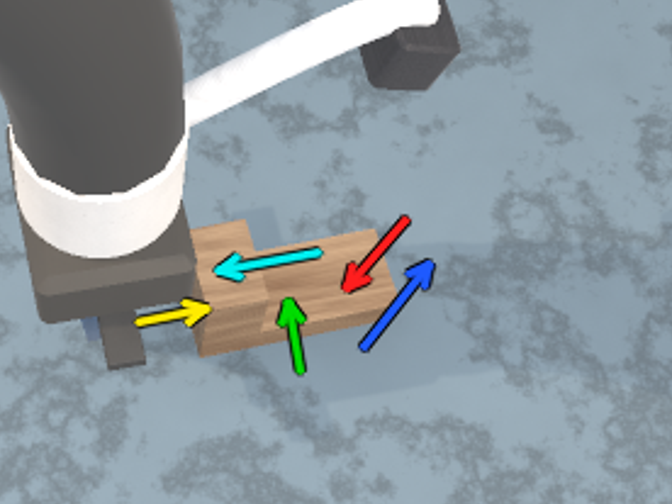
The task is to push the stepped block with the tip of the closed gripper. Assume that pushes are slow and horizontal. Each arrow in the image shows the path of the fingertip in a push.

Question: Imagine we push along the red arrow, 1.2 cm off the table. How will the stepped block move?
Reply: It slides, and turns clockwise by about 10° (seen from above).
